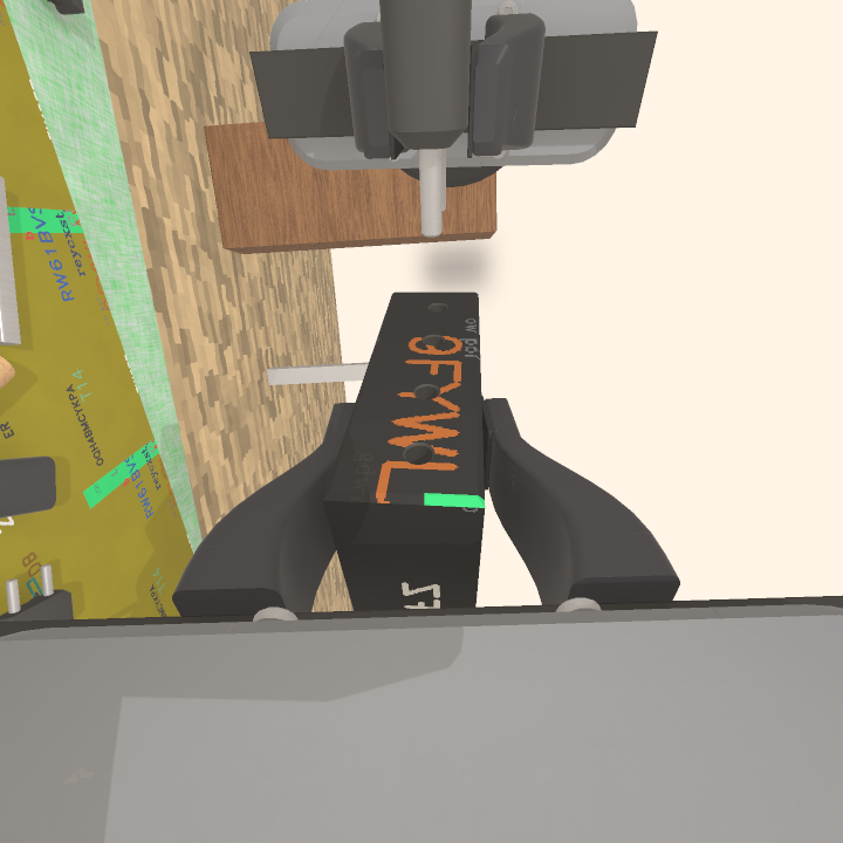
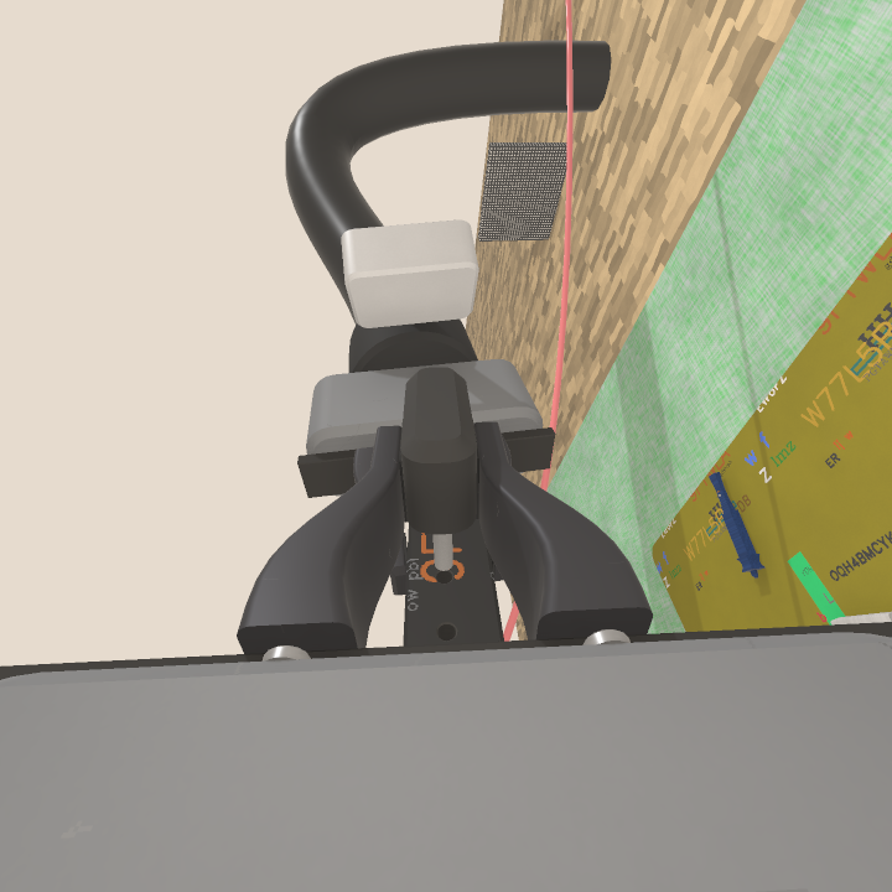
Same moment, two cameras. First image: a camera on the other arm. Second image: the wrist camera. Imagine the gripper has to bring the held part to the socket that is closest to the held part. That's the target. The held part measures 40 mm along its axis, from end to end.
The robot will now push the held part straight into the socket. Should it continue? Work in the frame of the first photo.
Yes. It's lined up and straight, so push it straight in.
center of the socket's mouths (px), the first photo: (436, 322)
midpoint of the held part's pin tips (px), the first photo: (434, 222)
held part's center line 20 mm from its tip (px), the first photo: (433, 117)
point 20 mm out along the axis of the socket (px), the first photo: (435, 247)
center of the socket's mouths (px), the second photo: (445, 602)
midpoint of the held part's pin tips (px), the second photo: (442, 536)
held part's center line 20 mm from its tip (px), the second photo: (439, 474)
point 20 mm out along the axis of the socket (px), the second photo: (443, 552)
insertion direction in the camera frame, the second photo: [0.03, 0.84, 0.55]
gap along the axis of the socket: 26 mm
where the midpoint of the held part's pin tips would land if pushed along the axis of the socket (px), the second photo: (445, 602)
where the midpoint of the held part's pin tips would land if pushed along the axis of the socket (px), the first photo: (436, 322)
